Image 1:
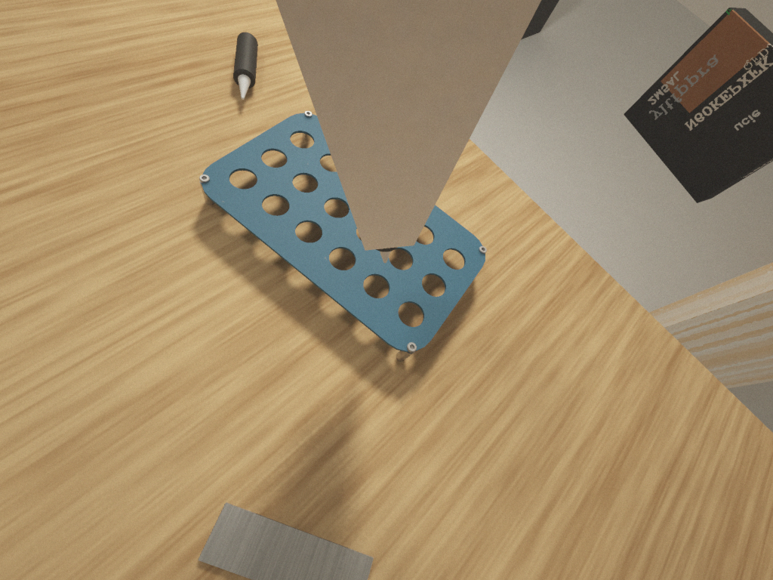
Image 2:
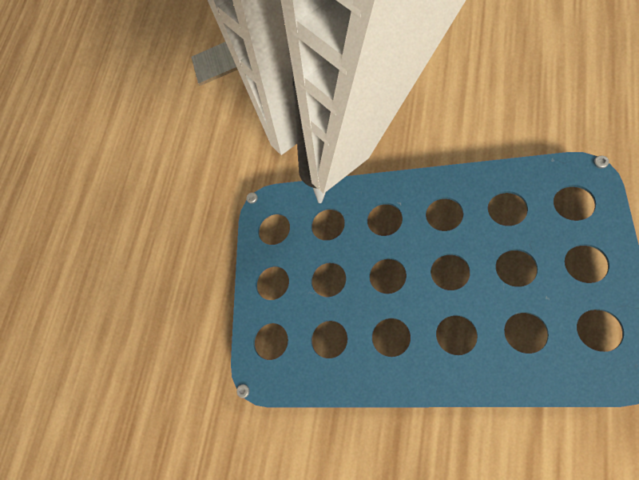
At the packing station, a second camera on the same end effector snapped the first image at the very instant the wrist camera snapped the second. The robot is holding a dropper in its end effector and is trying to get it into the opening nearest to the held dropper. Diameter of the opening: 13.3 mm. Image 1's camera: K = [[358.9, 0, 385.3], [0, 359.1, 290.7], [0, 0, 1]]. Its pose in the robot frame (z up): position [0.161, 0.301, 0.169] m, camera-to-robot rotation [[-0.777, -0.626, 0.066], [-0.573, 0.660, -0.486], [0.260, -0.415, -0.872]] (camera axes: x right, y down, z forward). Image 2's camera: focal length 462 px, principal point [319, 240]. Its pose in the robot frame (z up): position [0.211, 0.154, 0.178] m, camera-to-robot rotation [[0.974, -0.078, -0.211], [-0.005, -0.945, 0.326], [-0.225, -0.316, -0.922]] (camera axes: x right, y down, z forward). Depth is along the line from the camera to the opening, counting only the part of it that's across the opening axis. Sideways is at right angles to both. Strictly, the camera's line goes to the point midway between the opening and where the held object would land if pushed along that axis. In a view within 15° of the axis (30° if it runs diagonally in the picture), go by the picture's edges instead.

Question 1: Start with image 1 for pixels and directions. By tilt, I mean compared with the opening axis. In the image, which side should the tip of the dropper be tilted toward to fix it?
Left
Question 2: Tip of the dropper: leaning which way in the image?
Right
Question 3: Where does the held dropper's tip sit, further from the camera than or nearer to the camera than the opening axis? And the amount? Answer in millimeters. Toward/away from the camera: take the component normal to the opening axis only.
0.4 mm further
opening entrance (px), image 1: [376, 286]
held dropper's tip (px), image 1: [385, 261]
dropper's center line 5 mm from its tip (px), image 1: [385, 255]
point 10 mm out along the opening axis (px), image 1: [381, 276]
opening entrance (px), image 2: [327, 224]
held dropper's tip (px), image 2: [320, 201]
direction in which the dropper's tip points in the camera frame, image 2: [0.00, 0.45, 0.89]
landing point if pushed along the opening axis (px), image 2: [332, 223]
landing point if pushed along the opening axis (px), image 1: [373, 283]
